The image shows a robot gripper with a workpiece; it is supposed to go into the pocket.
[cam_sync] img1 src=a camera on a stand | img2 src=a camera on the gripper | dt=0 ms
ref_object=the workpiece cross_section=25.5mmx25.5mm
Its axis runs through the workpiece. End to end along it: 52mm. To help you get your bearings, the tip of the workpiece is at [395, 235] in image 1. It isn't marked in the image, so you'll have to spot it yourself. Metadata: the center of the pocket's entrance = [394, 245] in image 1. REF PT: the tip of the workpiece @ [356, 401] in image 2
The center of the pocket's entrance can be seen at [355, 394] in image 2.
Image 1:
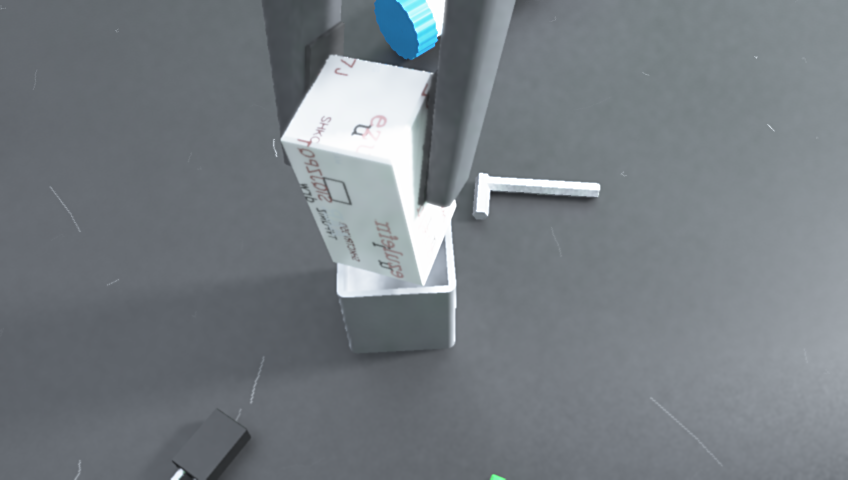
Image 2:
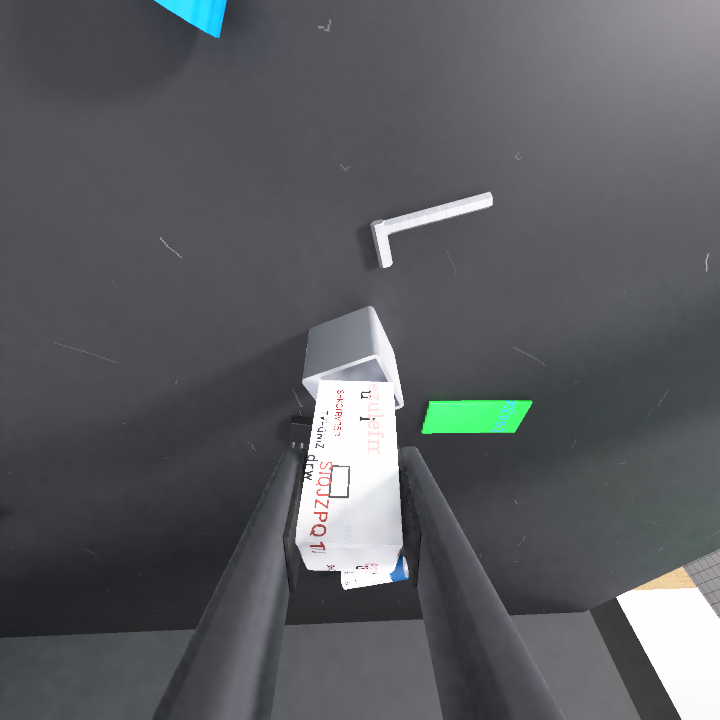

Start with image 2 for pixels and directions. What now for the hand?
Tilt the workpiece's rear end 4° right and 4° closer to the camera, pivoting on its leading end. Turn it 23° counterclockwise, as seen from its rear end. Then guide it straight in.
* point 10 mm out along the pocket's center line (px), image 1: [392, 223]
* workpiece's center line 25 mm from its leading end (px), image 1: [380, 179]
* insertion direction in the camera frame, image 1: [0.03, 0.57, 0.82]
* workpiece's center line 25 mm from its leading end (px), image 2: [353, 464]
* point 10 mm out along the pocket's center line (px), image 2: [356, 414]
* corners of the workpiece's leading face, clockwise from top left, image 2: [322, 380], [390, 382], [386, 420], [327, 419]
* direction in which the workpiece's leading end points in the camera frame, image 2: [0.03, -0.71, 0.70]
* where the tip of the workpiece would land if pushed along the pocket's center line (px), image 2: [356, 393]
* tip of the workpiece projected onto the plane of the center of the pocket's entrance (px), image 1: [396, 244]
